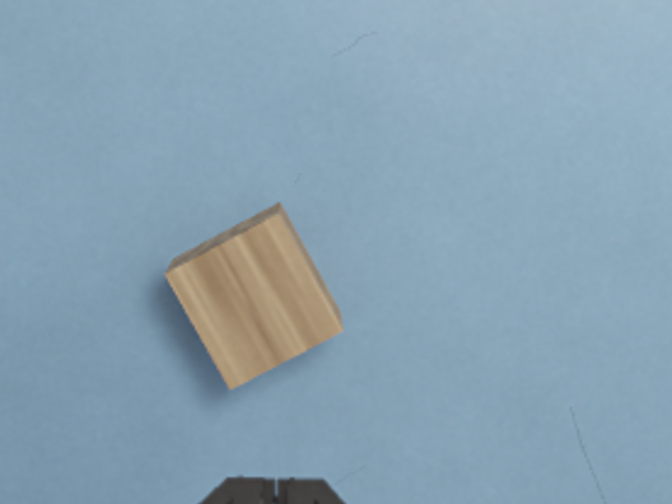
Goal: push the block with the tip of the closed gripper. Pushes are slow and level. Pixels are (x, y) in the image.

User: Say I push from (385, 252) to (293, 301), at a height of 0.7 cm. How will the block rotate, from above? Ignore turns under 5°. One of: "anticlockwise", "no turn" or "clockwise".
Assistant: clockwise
